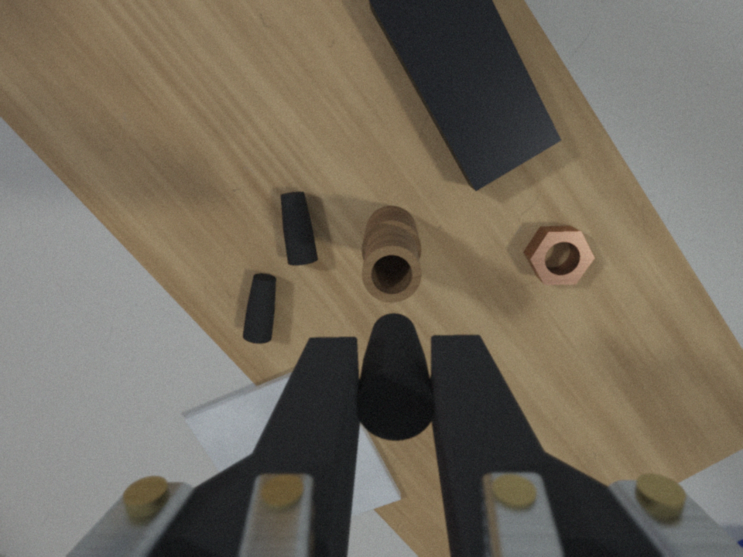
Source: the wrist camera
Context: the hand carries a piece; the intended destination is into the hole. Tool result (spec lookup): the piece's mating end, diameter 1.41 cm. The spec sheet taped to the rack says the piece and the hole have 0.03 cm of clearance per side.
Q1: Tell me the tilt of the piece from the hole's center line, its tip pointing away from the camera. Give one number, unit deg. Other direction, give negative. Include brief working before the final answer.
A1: Tip at [393, 333]
30 mm back along its center line: [395, 397]
If it were straight, that would be at [395, 397]
The difference has a component of 0.0 px nearer to the camera
At about 4.54 px/mm, that's 0.0 / 4.54 = 0.0 mm
Its rear end leans asin(0.0 / 30) = 0° that way
Answer: 0
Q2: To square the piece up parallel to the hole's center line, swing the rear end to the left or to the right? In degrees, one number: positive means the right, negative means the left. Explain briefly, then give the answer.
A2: Tip at [393, 333]
30 mm back along its center line: [395, 397]
If it were straight, that would be at [395, 397]
The difference has a component of 0.2 px to the right
At about 5.18 px/mm, that's 0.2 / 5.18 = 0.0 mm
Its rear end leans asin(0.0 / 30) = 0° that way
Answer: 0
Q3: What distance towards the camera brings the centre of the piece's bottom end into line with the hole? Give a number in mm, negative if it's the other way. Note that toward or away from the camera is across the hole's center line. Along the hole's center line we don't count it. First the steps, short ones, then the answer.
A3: Tip at [393, 333], hole at [391, 274]
Gap along the axis ≈ 51.9 mm
Pushed straight in, it lands at [392, 272]
Its miss has a component of 2.1 px nearer to the camera
Scale that way ≈ 2.71 px/mm
Offset = 2.1 / 2.71 = 0.8 mm
Answer: -0.8
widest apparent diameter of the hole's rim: 41 px
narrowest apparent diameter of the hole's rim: 39 px
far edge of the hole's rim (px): [392, 294]
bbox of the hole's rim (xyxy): [371, 254, 412, 294]
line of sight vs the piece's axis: 24°
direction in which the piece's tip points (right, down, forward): [0.03, -0.31, 0.95]
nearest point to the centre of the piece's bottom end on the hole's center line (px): [392, 336]
